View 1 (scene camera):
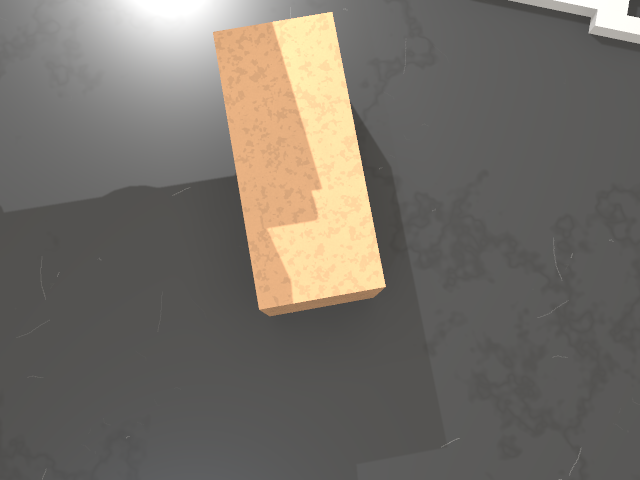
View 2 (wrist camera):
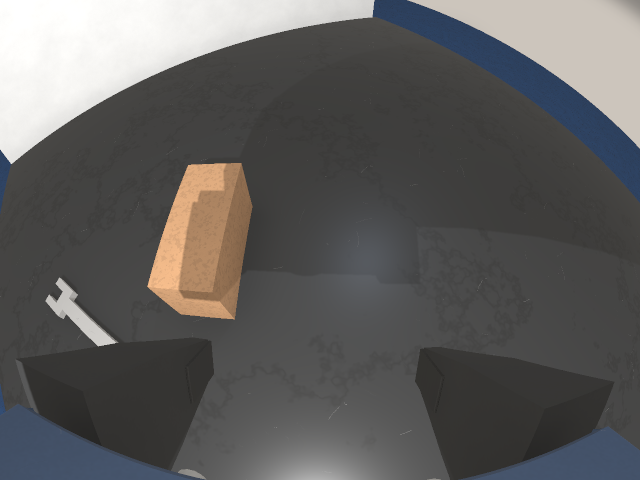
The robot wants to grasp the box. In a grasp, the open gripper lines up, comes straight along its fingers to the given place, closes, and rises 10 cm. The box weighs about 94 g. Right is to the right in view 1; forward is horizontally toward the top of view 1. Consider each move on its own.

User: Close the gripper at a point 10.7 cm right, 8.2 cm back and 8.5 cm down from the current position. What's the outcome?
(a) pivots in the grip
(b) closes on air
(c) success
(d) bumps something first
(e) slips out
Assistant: c

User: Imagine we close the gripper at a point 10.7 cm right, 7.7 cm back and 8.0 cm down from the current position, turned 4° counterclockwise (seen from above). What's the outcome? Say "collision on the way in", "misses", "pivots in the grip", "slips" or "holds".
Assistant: holds

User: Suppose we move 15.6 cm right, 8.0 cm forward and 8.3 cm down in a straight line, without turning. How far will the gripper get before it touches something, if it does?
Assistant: All the way

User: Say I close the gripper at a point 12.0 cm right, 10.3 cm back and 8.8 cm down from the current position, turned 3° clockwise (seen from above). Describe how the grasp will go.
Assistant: It's held firmly, and lifts cleanly.

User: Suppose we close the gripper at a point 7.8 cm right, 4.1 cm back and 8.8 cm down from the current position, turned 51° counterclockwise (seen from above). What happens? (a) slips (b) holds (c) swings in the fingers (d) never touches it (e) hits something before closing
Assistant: a

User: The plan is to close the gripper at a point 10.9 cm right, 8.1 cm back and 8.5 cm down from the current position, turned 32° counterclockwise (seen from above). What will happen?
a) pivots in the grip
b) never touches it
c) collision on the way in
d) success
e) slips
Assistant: c
